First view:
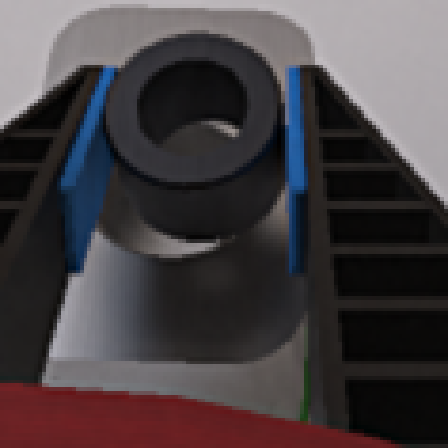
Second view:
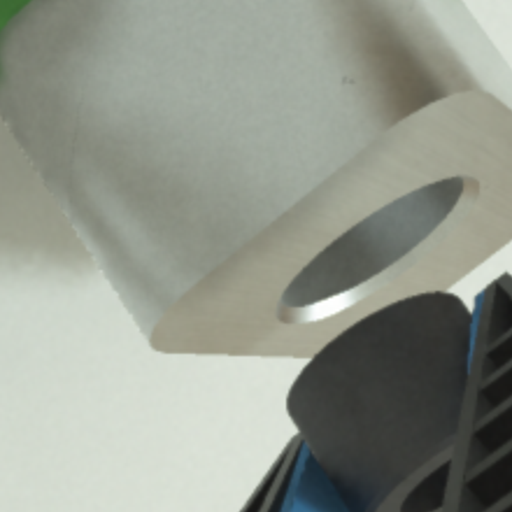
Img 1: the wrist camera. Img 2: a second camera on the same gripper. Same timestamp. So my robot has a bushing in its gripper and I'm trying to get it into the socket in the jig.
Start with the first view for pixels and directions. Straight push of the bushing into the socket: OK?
Not yet. Swing the bushing's back end 4° right and 10° to the far side, pivoting on its leading end. Shift the bushing 5.1 mm left and 7.3 mm to the far side. Then guide it straight in.
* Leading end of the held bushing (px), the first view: (205,166)
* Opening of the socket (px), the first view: (173,179)
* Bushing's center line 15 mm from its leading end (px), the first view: (194,116)
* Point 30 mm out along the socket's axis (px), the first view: (159,52)
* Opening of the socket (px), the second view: (379,252)
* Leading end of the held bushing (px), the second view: (377,359)
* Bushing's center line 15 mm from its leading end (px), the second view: (443,458)
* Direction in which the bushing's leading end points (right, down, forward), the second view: [-0.55, -0.78, 0.31]
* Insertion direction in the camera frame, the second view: [-0.56, -0.81, 0.13]
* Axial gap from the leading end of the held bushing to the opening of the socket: 12.1 mm
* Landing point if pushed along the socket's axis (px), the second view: (322,278)
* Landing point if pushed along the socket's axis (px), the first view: (208,212)
